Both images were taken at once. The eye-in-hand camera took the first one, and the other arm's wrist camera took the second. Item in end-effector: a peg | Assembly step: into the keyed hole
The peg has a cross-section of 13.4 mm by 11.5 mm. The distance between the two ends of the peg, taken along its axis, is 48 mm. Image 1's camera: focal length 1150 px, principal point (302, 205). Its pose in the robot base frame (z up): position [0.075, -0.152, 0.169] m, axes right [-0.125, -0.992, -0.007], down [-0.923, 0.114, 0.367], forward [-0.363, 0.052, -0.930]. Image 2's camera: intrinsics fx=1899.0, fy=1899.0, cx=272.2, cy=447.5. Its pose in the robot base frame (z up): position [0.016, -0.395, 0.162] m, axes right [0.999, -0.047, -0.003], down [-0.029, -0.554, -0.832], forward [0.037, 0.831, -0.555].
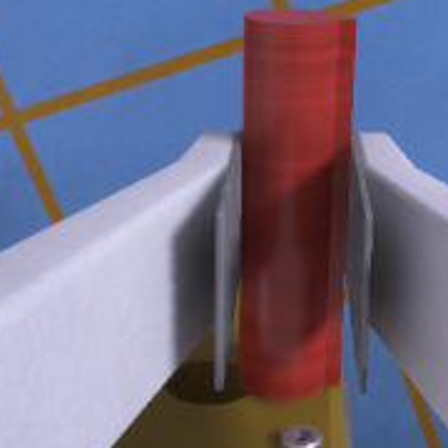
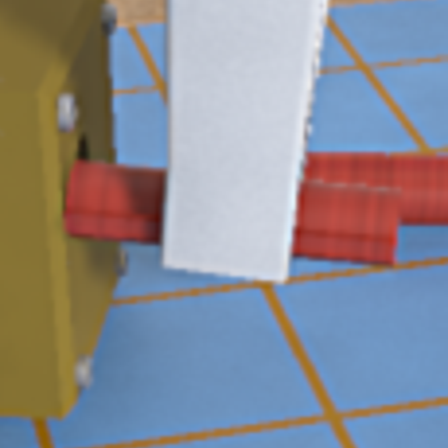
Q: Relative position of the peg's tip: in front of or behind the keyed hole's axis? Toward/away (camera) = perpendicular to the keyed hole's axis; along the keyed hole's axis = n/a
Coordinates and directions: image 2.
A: In front
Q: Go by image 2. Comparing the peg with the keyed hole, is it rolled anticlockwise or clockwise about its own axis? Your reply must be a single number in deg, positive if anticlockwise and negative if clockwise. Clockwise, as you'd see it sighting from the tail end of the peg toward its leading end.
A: 0
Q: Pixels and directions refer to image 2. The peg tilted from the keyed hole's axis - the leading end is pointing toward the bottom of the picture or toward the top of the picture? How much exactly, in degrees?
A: 3° up
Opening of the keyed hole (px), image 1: (210, 380)
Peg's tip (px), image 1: (282, 379)
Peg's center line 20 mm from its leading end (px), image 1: (286, 237)
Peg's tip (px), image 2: (74, 199)
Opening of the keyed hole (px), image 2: (82, 173)
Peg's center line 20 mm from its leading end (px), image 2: (207, 211)
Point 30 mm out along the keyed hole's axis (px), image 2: (278, 181)
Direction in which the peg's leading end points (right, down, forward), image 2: [-0.99, -0.10, 0.06]
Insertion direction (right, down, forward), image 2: [-1.00, -0.05, 0.08]
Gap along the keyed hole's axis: 0.4 mm
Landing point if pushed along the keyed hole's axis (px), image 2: (71, 199)
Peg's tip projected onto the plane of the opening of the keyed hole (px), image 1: (281, 382)
